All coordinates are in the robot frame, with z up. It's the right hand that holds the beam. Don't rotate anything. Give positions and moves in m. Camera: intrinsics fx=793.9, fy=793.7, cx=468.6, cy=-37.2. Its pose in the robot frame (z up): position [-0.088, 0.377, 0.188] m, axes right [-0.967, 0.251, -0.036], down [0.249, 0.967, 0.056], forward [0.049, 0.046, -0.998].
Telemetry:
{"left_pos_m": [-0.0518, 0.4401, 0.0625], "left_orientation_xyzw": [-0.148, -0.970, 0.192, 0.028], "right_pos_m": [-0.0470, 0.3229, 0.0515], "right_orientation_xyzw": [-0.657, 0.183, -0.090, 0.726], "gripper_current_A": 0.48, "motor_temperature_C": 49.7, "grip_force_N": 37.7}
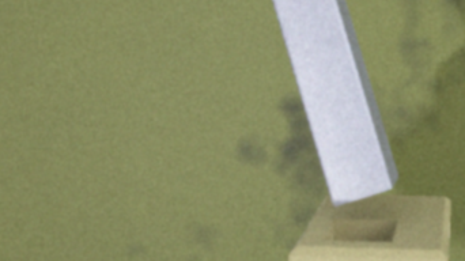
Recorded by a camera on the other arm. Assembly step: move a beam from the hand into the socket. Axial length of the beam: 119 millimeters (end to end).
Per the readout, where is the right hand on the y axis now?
0.3229 m
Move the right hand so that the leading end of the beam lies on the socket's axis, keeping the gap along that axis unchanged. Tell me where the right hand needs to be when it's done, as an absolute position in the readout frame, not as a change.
[-0.0476, 0.3226, 0.0585]
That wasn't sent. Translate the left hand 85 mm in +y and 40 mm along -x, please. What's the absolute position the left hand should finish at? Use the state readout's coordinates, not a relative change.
[-0.0918, 0.5251, 0.0625]
